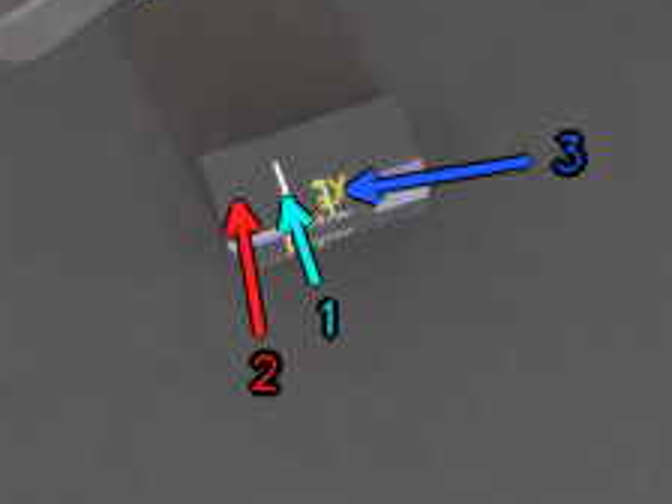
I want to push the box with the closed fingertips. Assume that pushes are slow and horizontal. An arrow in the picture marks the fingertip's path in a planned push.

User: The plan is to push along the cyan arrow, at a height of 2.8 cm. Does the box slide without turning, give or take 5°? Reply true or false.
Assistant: false

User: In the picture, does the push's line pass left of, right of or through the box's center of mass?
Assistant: Left of it

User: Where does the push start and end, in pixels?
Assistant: From (314, 280) to (287, 201)
